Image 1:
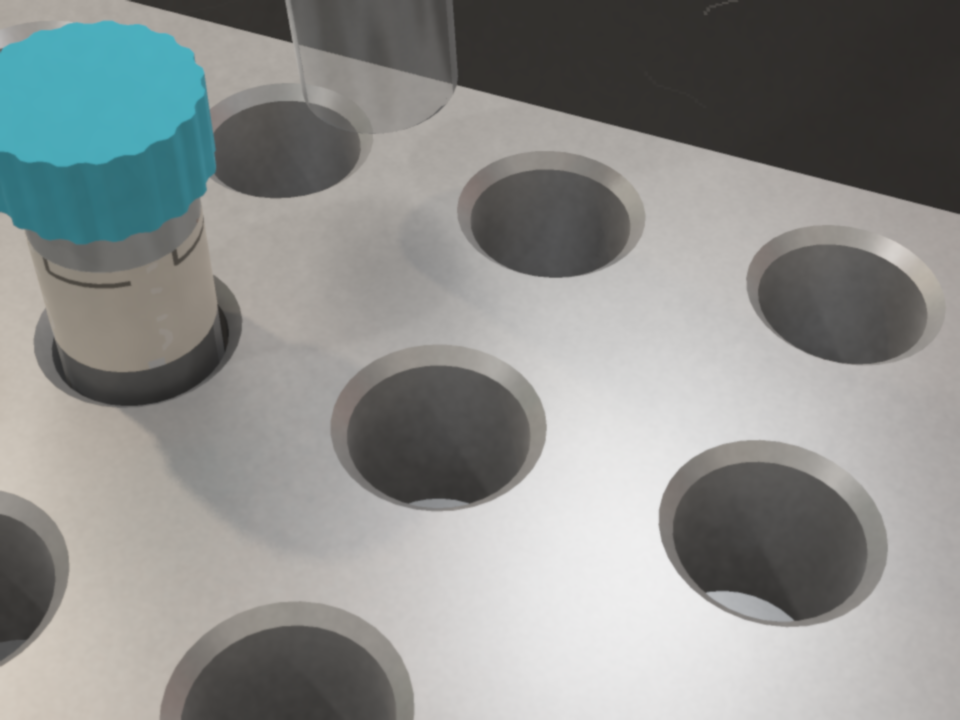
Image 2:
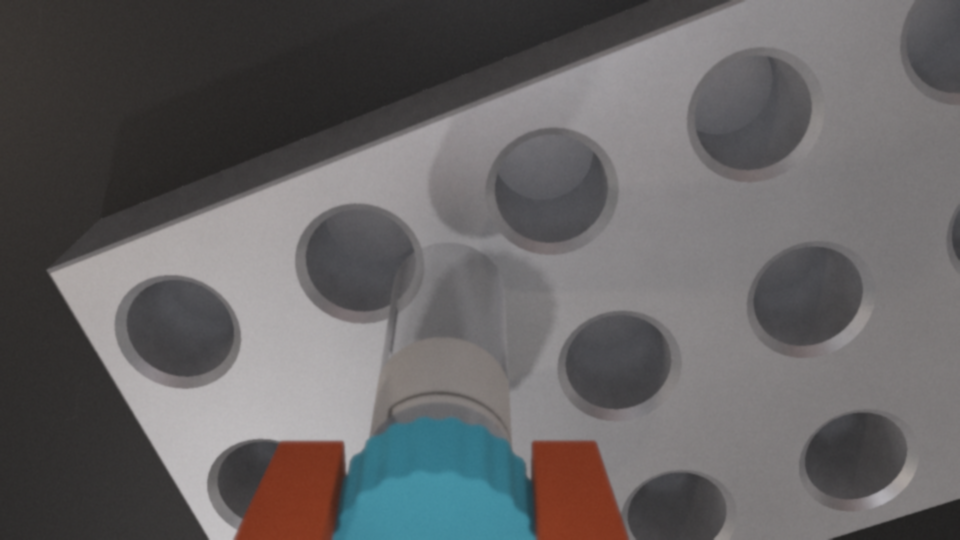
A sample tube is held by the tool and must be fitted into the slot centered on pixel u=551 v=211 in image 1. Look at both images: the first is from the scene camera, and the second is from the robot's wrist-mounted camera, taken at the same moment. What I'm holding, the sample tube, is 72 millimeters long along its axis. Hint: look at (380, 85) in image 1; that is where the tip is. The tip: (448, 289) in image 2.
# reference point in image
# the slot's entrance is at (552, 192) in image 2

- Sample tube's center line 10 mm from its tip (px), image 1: (373, 28)
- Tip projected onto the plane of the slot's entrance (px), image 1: (383, 189)
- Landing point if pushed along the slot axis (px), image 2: (451, 254)
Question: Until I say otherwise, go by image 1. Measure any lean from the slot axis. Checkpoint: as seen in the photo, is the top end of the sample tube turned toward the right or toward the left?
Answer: left
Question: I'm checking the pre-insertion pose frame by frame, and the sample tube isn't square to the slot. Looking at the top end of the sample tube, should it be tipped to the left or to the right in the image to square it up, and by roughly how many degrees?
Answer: To the right, about 4°
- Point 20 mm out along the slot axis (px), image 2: (558, 224)
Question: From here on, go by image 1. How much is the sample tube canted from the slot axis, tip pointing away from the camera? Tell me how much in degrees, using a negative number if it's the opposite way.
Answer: +4
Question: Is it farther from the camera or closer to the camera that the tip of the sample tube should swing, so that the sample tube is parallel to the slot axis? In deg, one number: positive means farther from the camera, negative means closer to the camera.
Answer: -4
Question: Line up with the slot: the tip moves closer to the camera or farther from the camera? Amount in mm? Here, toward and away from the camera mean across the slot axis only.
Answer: Closer, 4 mm
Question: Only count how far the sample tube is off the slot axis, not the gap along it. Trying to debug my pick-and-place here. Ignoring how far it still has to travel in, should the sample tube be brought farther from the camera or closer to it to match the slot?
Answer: Closer
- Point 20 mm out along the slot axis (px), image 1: (559, 103)
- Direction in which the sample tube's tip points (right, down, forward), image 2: [0.00, -0.46, 0.89]
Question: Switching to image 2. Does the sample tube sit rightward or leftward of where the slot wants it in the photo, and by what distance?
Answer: Leftward, 22 mm
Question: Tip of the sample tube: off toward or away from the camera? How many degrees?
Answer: Toward, 6°
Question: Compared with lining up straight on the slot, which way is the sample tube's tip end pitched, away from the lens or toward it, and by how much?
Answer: Toward the lens, 6°
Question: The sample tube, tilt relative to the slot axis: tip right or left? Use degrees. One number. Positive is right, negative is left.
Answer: 0
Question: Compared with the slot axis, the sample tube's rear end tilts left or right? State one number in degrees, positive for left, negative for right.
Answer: 0
